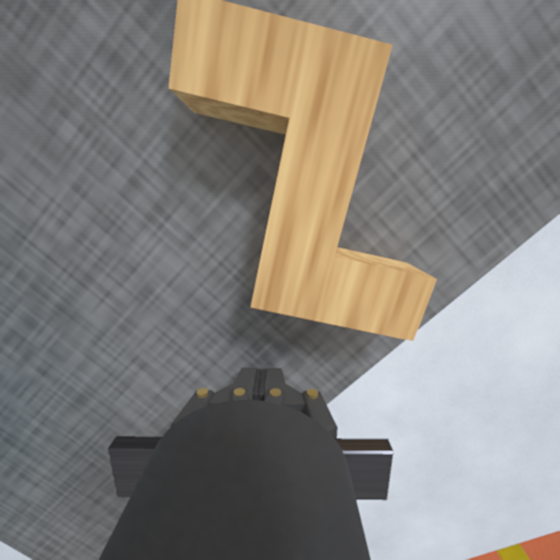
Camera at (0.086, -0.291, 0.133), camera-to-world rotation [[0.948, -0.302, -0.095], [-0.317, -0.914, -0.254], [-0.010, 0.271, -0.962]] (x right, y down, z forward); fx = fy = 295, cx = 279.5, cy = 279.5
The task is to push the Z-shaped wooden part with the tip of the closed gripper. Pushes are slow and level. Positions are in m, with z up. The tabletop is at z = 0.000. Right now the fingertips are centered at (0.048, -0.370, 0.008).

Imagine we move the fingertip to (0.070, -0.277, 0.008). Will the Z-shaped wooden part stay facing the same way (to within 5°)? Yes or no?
No

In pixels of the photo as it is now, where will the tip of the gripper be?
(235, 173)

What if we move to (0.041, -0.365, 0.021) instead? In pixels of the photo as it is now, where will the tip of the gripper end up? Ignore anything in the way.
(239, 392)

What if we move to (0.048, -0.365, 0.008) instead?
(257, 371)

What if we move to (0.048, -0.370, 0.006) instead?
(261, 378)

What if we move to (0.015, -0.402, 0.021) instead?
(216, 469)
